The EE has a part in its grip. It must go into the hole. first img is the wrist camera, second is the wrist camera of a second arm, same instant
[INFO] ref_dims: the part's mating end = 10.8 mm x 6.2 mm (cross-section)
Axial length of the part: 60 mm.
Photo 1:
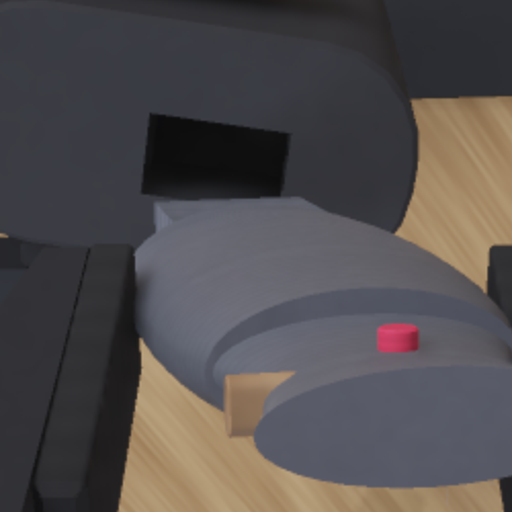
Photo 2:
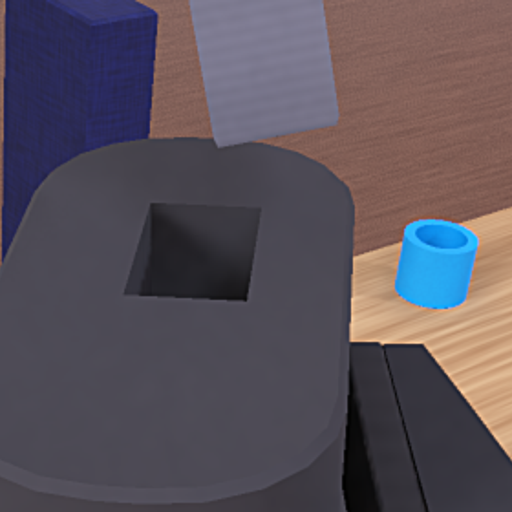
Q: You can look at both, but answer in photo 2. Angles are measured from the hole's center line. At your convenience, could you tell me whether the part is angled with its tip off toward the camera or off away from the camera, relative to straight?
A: Toward

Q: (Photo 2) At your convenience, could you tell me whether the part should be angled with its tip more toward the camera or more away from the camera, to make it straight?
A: Away

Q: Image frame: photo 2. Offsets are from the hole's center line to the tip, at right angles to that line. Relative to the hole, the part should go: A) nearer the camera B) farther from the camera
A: A

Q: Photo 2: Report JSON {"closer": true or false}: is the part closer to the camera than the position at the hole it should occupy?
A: {"closer": false}

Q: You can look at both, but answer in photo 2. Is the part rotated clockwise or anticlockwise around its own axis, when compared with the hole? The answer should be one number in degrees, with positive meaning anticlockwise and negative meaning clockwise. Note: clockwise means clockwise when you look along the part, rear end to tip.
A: +8.4

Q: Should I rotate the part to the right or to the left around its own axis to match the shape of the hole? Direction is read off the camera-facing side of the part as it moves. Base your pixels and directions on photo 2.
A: Left

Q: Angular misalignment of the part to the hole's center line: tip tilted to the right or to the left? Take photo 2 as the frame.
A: Right

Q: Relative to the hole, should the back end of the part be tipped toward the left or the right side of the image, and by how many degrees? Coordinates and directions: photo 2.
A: Toward the right side, 10.8 degrees
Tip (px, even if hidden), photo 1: (227, 240)
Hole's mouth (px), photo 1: (215, 163)
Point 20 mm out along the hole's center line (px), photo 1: (199, 241)
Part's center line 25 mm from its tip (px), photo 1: (283, 291)
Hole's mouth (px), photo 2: (195, 249)
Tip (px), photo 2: (270, 114)
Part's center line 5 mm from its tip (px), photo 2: (254, 18)
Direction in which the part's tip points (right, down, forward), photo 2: [0.19, 0.89, 0.41]
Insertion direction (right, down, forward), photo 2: [0.01, 0.82, 0.57]
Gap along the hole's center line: 7.2 mm
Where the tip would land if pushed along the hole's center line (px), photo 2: (266, 237)
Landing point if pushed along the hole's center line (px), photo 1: (231, 213)

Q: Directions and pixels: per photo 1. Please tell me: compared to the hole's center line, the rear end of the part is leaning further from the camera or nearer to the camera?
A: Nearer

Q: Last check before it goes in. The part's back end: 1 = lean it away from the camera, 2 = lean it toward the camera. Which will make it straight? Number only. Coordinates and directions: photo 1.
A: 1

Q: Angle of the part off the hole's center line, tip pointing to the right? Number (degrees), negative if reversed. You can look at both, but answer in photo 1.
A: -8.3
